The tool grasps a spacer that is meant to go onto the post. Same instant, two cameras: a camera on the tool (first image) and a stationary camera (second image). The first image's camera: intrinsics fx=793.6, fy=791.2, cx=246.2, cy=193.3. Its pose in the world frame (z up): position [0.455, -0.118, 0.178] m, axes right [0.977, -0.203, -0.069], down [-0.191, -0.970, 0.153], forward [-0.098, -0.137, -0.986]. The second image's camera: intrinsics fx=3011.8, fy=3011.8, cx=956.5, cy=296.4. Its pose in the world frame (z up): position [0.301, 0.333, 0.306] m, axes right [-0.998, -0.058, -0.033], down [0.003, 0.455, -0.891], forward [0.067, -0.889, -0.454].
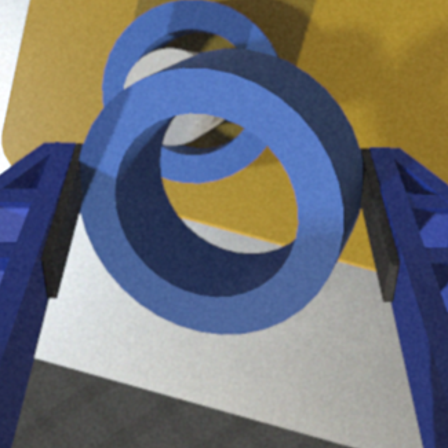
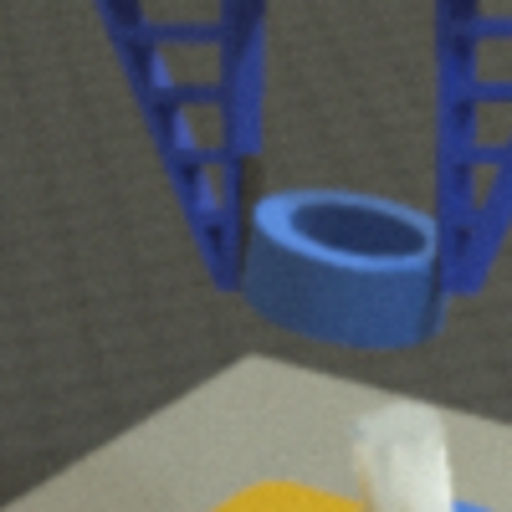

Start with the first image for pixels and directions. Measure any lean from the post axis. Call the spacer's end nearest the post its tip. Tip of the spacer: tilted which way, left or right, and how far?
14.1° to the right
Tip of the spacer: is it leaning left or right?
Right.
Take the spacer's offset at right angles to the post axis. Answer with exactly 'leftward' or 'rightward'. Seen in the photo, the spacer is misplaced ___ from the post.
rightward
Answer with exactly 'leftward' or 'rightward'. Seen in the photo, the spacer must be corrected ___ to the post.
leftward
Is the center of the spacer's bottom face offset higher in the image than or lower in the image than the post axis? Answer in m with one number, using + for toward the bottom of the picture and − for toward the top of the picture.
0.0101
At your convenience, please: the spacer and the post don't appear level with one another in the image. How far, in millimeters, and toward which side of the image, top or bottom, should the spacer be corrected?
Toward the top, 10.1 mm
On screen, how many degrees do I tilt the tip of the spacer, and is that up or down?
10.7°, down
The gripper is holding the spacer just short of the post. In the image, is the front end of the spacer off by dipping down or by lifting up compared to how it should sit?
up
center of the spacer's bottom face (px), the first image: (240,173)
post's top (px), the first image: (170,97)
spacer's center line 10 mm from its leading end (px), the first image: (215,196)
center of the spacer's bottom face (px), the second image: (343,306)
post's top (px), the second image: (395,424)
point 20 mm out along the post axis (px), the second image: (382,322)
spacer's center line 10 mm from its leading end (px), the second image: (353,254)
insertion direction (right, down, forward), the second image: [0.03, 0.89, 0.45]
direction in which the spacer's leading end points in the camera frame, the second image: [-0.25, 0.91, 0.33]
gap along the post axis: 0.0168 m
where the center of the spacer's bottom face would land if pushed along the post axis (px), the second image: (355,390)
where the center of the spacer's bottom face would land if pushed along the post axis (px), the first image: (248,160)
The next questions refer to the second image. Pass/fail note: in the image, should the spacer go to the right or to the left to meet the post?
To the right
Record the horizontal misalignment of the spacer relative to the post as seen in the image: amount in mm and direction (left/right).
6.2 mm left
